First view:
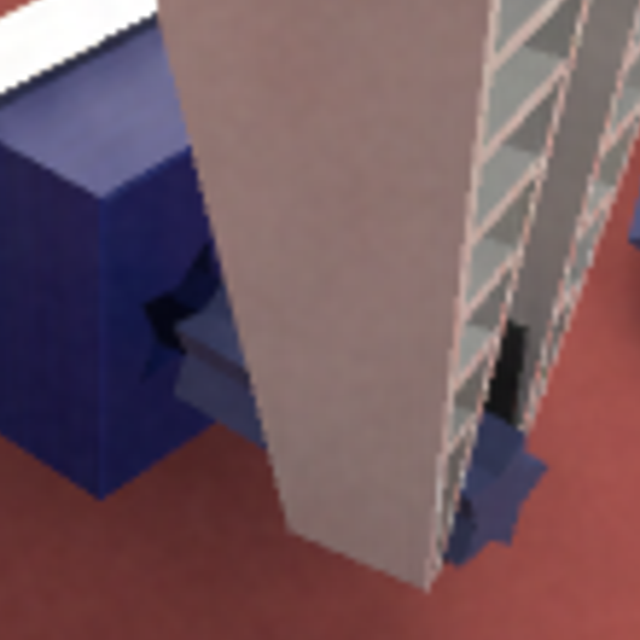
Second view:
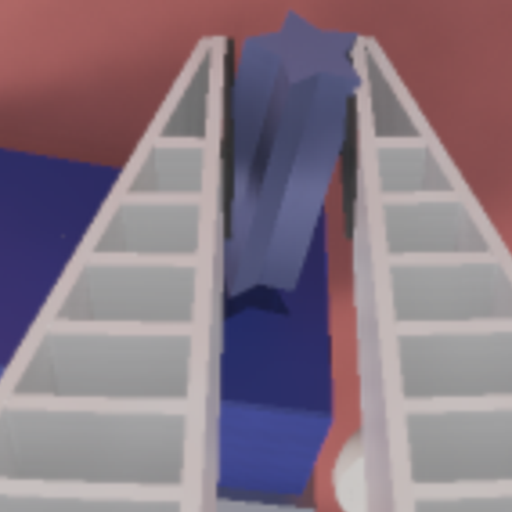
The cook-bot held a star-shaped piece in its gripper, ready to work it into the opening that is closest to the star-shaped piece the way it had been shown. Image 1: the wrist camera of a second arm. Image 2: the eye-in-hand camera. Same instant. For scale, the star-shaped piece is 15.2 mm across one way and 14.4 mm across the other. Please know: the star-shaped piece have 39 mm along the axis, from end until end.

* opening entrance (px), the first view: [187, 315]
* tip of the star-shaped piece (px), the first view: [213, 334]
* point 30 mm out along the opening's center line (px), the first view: [400, 439]
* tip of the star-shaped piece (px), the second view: [248, 260]
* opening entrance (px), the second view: [238, 279]
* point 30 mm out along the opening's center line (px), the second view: [282, 127]
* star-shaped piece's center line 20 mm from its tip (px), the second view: [277, 159]
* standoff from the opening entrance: 4.4 mm
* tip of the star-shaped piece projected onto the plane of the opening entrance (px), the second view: [242, 280]
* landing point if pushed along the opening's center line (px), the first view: [184, 317]
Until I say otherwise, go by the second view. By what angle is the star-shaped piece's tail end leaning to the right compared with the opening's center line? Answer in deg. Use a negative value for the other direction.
0
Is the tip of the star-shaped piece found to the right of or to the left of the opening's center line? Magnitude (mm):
right, 0.6 mm
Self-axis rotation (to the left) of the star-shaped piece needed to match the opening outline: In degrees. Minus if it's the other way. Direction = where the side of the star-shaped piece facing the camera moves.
0
